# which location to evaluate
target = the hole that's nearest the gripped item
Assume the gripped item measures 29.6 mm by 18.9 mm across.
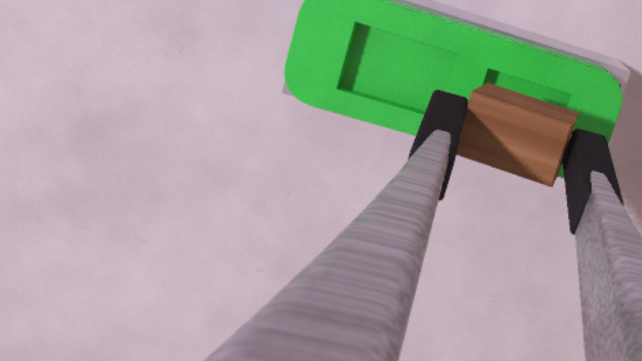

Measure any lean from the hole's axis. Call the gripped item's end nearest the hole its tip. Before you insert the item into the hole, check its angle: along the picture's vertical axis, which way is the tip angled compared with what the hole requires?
Down

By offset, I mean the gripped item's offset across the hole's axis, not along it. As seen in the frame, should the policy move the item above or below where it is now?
Below

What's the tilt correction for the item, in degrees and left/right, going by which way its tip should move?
11° left

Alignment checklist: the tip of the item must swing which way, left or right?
left

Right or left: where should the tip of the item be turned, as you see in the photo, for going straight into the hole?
left
